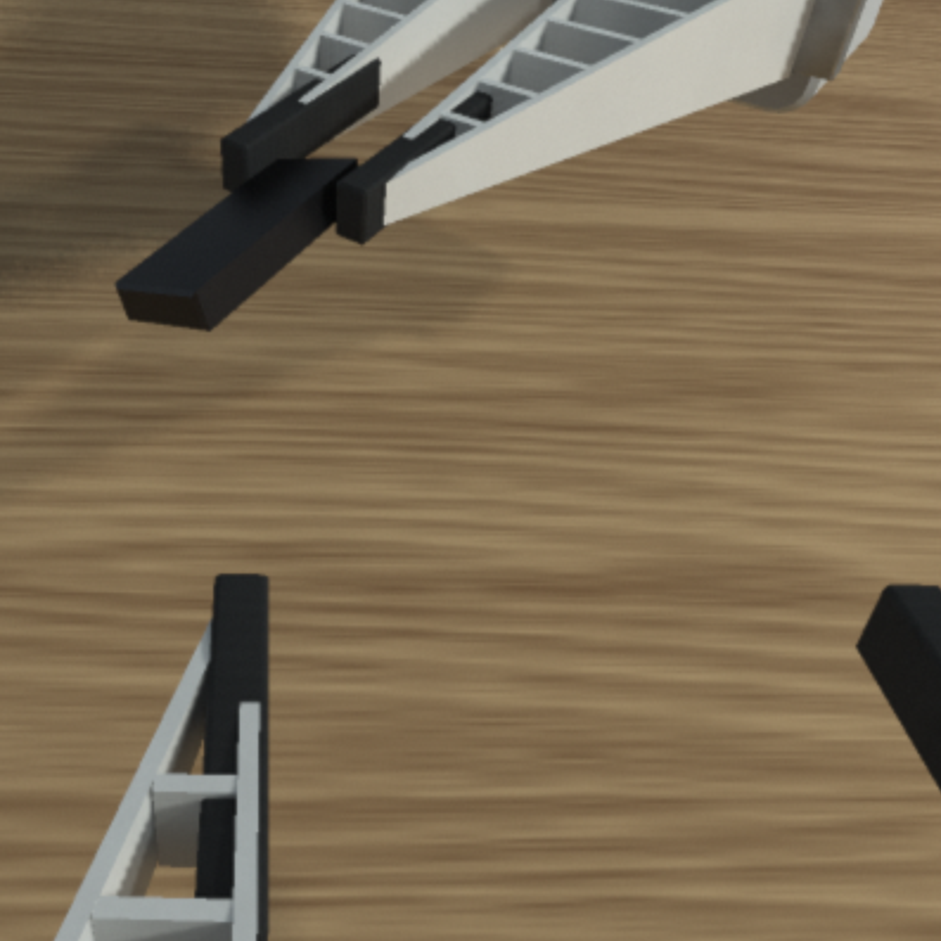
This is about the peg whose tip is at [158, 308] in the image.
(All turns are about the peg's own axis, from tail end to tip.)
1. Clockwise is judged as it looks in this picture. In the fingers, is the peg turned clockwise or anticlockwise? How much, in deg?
anticlockwise, 17.3°
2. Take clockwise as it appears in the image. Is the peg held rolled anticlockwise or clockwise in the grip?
anticlockwise
